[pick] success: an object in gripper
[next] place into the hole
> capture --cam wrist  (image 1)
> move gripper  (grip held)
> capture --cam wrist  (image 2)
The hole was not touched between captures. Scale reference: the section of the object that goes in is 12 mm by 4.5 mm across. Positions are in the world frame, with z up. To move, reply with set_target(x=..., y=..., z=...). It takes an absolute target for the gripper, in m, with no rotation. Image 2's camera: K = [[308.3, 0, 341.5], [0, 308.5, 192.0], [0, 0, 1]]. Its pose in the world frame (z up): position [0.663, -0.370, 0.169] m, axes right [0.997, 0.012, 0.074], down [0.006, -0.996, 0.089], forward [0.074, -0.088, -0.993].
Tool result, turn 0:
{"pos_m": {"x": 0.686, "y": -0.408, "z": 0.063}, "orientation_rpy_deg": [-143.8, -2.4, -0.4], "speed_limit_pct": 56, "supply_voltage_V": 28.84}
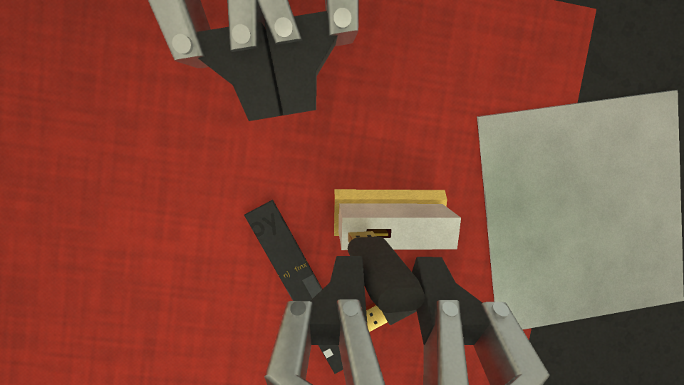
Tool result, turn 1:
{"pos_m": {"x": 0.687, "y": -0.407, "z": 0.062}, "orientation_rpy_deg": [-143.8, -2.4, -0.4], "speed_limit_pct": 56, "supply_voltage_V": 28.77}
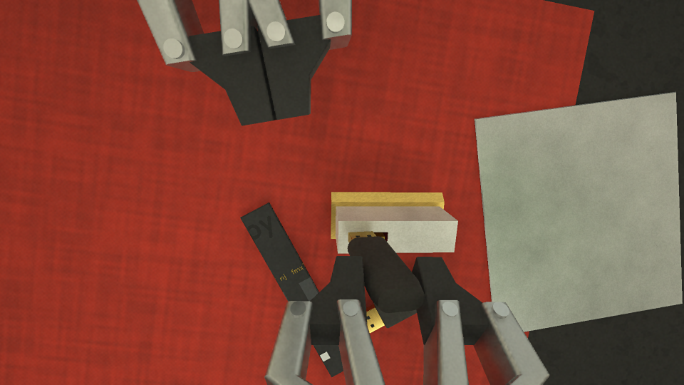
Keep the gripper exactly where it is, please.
set_target(x=0.687, y=-0.407, z=0.062)
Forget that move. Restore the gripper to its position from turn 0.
set_target(x=0.686, y=-0.408, z=0.063)
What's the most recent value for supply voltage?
28.77 V
